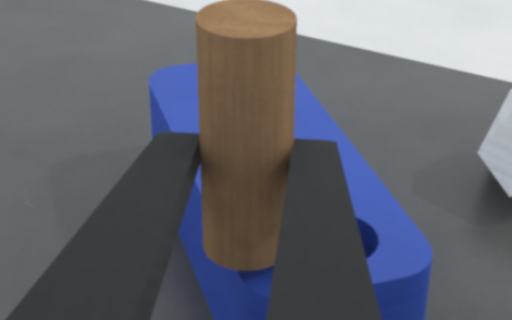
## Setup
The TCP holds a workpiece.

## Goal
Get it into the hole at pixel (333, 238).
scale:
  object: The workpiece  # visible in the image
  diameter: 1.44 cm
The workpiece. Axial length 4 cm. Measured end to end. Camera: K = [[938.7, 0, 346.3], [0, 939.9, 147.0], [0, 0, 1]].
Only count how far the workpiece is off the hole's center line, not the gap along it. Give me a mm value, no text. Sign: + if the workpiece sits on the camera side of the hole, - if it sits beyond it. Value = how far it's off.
4.8
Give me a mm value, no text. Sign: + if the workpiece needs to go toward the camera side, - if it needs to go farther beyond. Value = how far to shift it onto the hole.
-4.8
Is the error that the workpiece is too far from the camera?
No
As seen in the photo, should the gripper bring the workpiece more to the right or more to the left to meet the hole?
It should bring it more to the right.
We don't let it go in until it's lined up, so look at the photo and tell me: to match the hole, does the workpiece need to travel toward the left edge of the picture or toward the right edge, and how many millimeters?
Toward the right edge, 14.3 mm
